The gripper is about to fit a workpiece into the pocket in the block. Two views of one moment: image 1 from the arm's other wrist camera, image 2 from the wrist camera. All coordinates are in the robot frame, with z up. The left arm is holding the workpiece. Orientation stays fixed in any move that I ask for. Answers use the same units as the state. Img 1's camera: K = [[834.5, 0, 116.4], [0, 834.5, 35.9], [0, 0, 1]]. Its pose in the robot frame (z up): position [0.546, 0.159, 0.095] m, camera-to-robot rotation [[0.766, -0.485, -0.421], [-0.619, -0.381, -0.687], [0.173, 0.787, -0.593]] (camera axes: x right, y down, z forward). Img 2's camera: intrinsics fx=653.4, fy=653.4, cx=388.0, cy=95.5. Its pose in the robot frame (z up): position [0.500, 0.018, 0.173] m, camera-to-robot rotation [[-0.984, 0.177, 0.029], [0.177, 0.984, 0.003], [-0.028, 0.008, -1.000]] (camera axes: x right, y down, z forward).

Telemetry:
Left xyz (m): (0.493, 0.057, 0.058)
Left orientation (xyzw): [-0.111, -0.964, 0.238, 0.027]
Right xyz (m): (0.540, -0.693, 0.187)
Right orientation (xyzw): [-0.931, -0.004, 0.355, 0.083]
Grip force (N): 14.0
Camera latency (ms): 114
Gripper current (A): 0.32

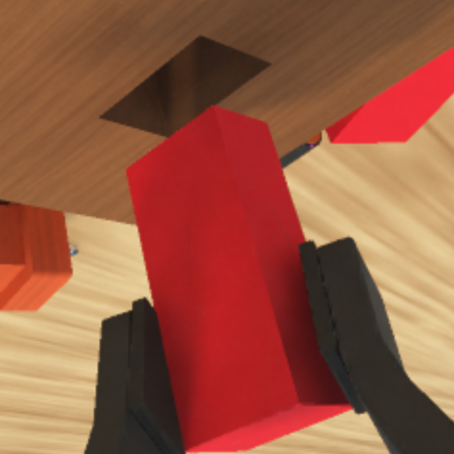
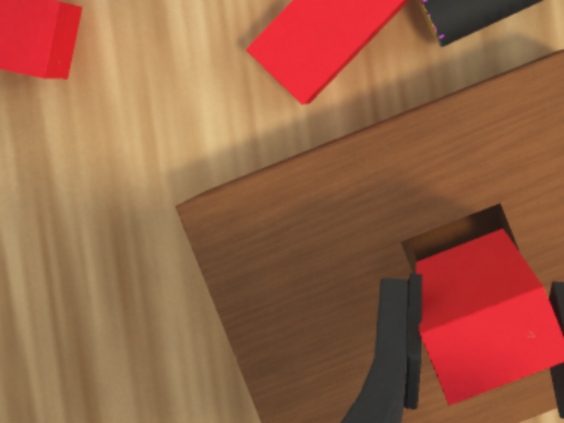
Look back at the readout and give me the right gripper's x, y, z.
(0.540, -0.693, 0.187)
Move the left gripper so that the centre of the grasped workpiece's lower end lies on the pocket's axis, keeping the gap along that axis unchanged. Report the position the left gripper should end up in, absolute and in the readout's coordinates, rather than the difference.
(0.493, 0.056, 0.058)
